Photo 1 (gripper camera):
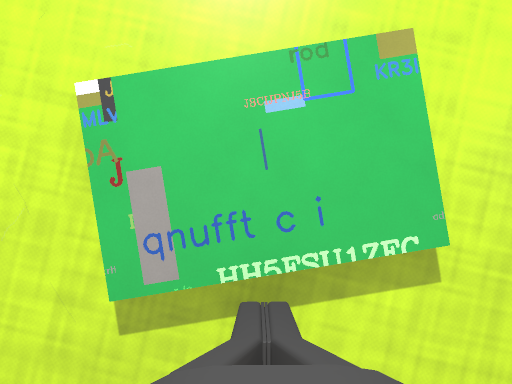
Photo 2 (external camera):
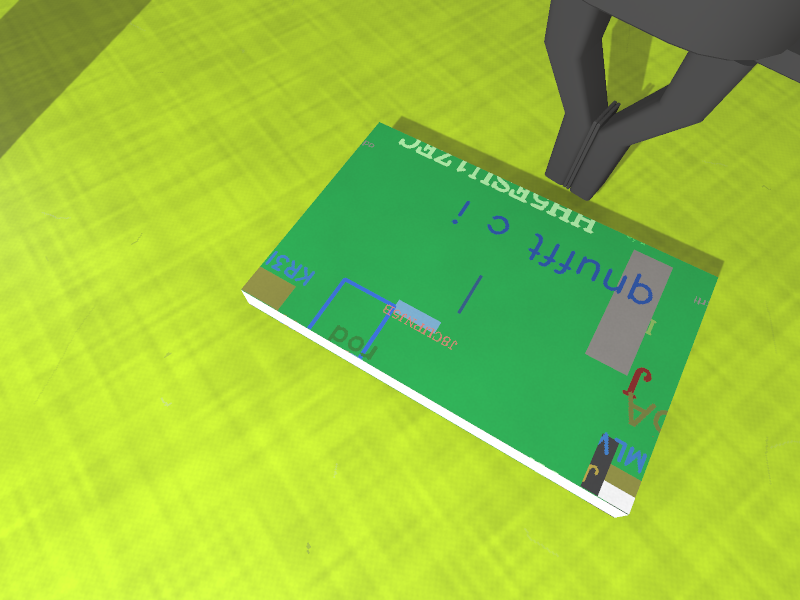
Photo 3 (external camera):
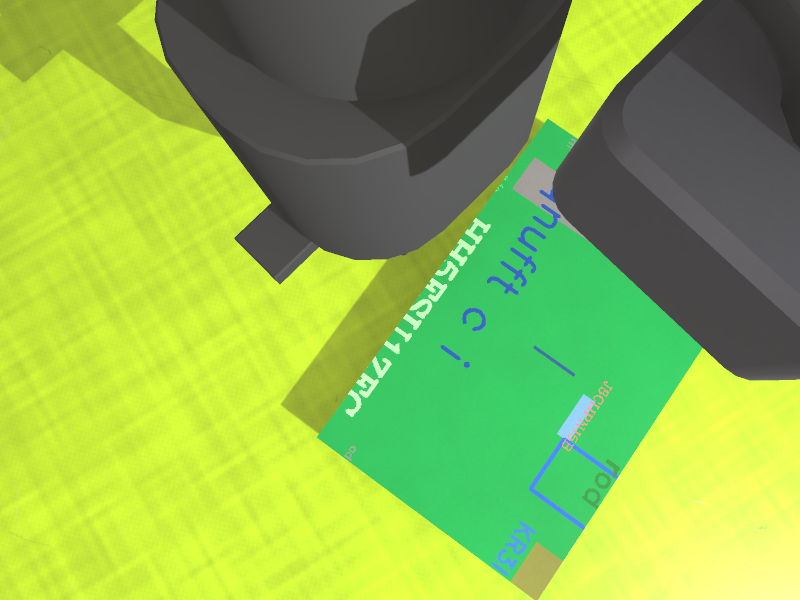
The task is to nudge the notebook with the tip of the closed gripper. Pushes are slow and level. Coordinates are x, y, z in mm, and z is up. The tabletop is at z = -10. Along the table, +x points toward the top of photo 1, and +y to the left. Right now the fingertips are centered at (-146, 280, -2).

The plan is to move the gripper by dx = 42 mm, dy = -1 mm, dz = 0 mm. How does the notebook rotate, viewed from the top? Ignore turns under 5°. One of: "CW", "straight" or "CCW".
straight
